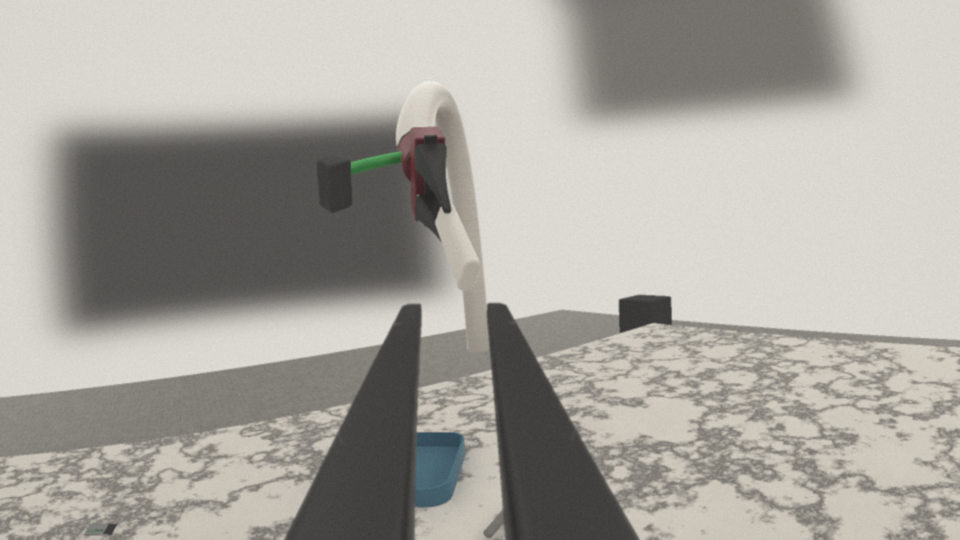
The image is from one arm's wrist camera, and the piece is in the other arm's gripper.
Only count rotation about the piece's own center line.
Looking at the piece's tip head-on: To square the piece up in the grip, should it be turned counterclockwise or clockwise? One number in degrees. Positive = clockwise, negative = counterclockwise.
-18

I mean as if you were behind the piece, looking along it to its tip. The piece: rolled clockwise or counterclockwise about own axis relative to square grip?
counterclockwise

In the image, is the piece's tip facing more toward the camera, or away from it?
toward

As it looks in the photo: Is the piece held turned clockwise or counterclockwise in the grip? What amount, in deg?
18 degrees clockwise
